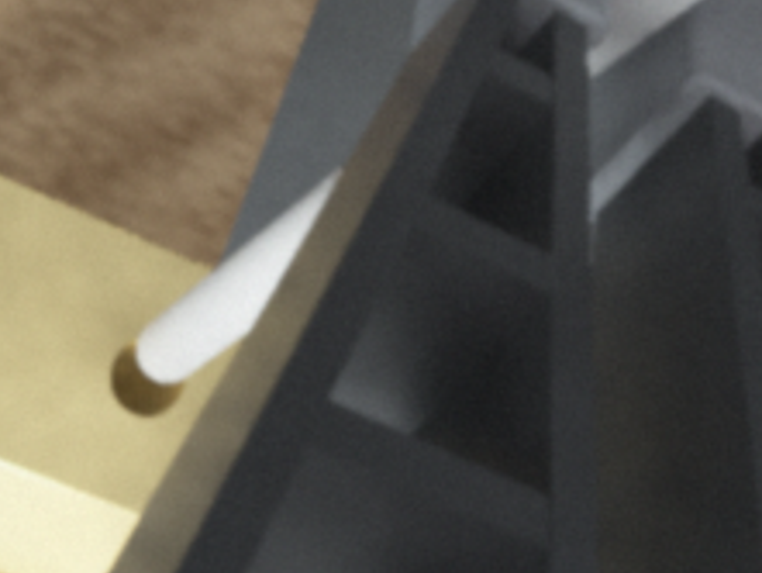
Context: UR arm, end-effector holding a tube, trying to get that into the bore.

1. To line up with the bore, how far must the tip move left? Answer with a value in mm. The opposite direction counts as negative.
0.4
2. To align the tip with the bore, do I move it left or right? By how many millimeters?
Left, 0.4 mm
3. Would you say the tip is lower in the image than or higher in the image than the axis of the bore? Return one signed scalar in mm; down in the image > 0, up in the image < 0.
-2.0
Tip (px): [168, 349]
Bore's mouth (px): [147, 377]
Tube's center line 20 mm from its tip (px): [237, 295]
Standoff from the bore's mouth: 4.6 mm
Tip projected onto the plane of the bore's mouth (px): [154, 361]
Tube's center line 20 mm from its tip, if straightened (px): [234, 294]
